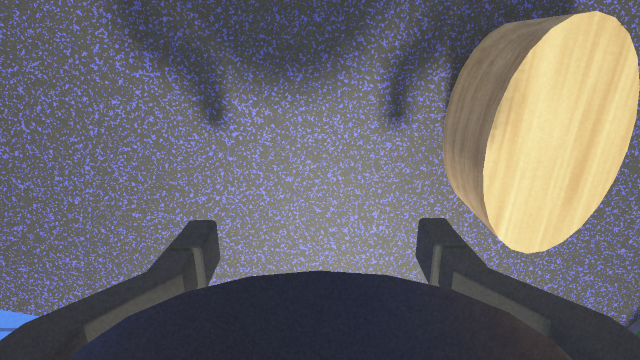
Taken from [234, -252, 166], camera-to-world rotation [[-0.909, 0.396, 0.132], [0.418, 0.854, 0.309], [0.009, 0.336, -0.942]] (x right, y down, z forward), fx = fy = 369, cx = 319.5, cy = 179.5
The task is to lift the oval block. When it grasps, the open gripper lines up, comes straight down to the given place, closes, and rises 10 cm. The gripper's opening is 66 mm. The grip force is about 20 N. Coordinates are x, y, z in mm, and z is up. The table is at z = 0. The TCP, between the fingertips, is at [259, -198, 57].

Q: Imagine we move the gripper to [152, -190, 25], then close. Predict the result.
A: A finger hits the oval block on the way in.

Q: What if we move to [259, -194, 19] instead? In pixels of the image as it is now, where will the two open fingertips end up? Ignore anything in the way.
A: [244, 203] and [396, 202]

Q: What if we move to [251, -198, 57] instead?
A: [239, 231] and [438, 229]

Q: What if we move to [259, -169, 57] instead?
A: [258, 303] and [443, 301]
